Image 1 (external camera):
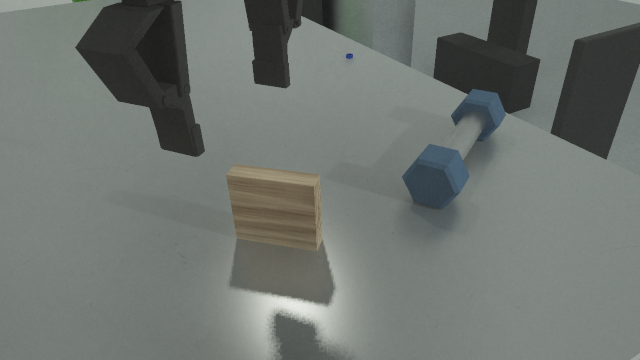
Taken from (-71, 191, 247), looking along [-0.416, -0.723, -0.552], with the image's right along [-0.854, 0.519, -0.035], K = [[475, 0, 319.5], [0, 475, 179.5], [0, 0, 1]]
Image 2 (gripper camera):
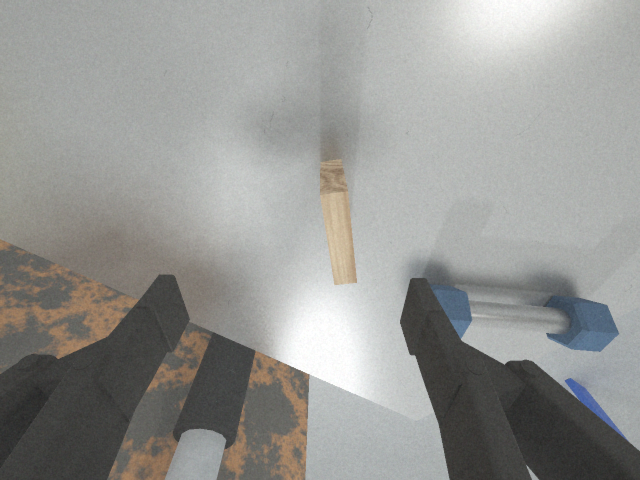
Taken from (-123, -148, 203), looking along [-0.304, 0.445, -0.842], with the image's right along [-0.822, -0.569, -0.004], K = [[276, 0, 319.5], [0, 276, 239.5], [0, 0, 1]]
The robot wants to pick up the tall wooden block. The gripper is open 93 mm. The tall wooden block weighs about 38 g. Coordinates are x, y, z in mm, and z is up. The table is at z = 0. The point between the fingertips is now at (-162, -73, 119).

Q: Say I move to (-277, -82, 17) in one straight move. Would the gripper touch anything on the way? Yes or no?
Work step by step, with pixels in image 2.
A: Path of the gripper's tip: (294, 299) to (425, 263)
Height above the table: 119 mm to 17 mm
After 100 mm, a finger hits the tall wooden block at (331, 263).
Answer: Yes

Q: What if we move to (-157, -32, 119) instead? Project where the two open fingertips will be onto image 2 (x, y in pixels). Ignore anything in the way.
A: (143, 345) and (336, 347)

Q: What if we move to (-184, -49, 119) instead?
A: (209, 346) and (402, 348)

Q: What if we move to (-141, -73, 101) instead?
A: (154, 250) and (360, 253)

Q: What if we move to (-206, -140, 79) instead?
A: (355, 193) and (548, 196)
